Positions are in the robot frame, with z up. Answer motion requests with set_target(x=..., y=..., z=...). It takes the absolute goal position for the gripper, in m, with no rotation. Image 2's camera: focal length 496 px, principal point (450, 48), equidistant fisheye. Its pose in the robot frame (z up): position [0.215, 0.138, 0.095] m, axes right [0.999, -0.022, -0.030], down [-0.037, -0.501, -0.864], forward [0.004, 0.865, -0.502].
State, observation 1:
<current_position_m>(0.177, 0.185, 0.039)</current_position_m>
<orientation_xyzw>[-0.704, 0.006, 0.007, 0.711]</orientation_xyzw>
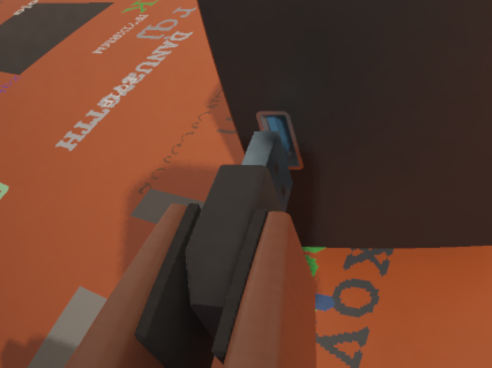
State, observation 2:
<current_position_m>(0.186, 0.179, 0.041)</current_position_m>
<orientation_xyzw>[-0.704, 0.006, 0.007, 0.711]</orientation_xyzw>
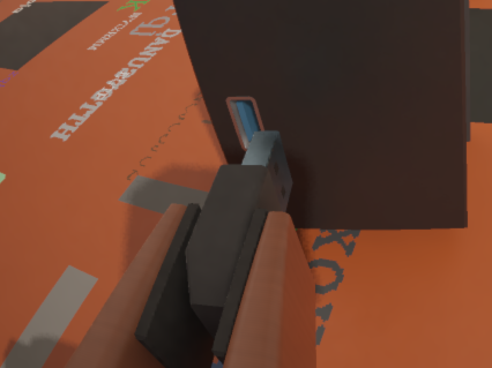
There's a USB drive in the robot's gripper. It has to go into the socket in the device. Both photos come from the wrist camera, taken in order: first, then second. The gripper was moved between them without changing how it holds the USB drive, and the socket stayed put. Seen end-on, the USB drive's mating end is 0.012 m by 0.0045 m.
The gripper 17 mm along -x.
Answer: set_target(x=0.169, y=0.179, z=0.041)

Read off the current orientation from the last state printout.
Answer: [-0.704, 0.006, 0.007, 0.711]
